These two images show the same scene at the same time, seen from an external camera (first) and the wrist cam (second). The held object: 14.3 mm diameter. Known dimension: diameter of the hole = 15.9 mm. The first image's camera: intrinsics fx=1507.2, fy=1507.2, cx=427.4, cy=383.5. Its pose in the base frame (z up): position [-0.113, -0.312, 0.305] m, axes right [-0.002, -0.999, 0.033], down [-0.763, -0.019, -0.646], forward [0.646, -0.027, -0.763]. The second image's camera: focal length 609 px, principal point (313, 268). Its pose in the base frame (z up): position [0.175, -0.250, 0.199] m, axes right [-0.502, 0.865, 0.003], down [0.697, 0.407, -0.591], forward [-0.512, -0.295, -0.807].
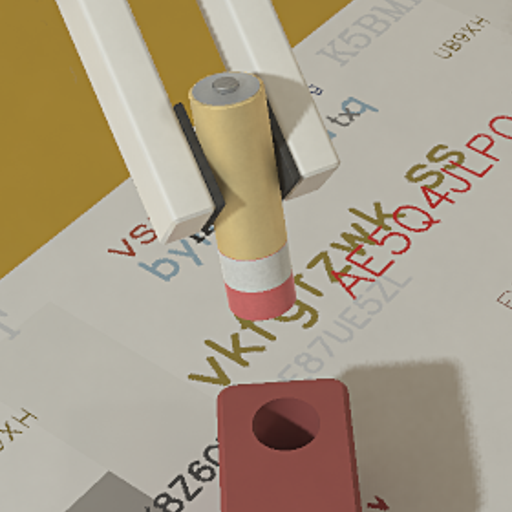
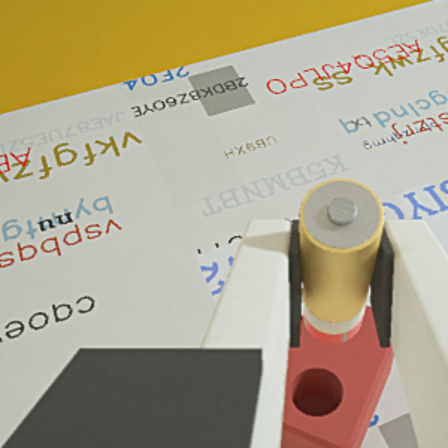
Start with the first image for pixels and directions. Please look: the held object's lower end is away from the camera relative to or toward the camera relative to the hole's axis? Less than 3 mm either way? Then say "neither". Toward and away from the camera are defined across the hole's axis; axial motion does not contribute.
neither
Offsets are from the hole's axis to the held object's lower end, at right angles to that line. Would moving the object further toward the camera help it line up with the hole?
No
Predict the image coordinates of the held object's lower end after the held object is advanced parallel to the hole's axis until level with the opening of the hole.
(272, 429)
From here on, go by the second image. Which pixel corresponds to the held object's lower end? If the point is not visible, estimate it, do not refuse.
(333, 315)
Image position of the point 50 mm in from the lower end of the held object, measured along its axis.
(341, 213)
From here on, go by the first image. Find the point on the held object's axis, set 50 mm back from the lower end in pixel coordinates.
(226, 88)
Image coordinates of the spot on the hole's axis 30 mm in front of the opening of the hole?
(280, 337)
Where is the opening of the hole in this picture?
(286, 423)
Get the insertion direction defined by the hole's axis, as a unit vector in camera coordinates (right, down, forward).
[-0.03, 0.65, 0.76]
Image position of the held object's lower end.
(262, 301)
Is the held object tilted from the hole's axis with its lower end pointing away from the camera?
no
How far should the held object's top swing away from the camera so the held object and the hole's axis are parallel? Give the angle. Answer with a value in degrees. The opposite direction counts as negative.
-11
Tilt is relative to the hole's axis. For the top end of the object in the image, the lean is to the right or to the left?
left
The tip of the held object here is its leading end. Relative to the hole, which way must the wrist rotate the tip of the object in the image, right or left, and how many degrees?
Left, 5 degrees
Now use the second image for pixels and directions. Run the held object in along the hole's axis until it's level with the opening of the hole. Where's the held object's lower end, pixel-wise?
(328, 391)
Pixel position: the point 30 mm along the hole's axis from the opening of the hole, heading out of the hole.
(317, 342)
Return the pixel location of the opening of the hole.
(316, 391)
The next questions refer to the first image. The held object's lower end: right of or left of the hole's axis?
left
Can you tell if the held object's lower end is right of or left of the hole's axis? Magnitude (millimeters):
left, 3 mm
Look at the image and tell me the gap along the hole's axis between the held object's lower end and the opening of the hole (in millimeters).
43 mm
